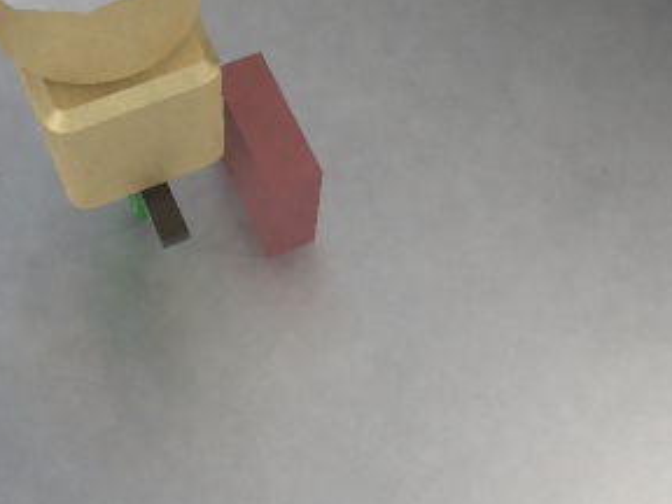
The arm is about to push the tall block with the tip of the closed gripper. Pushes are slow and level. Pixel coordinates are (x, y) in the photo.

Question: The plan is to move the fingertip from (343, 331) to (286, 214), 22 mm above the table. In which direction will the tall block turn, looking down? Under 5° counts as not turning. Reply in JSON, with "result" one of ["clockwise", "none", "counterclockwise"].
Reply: {"result": "none"}
